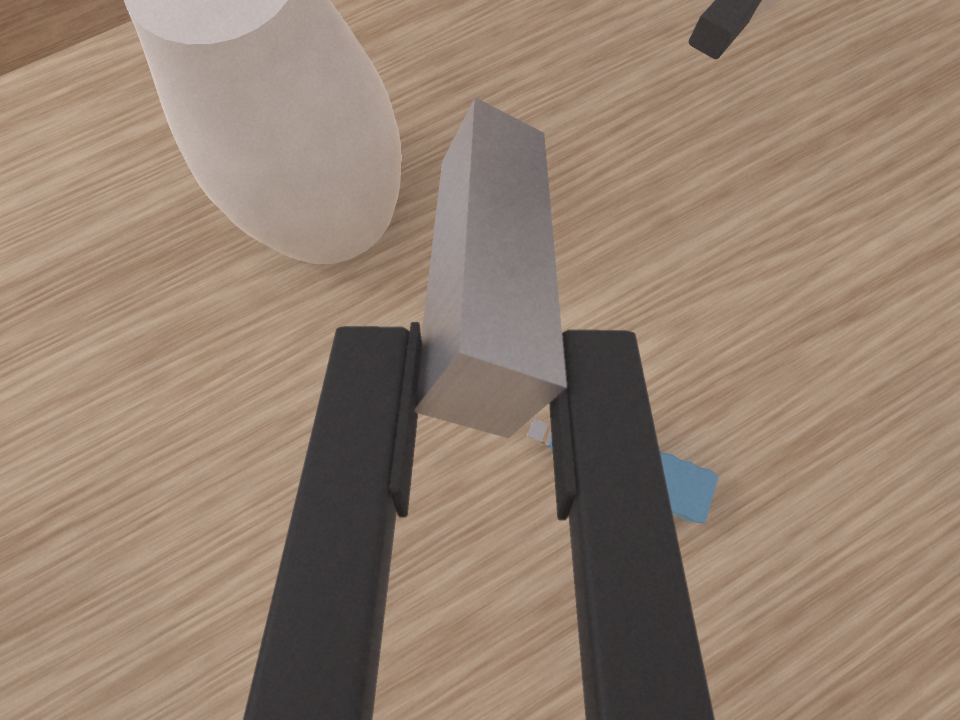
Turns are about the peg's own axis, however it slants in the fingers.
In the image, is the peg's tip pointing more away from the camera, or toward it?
away

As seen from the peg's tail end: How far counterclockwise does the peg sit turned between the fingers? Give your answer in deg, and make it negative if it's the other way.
-26.7

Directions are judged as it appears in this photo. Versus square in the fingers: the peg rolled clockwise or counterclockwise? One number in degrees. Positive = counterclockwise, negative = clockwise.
-26.7

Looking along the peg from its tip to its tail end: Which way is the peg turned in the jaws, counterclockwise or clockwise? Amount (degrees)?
counterclockwise, 26.7 degrees
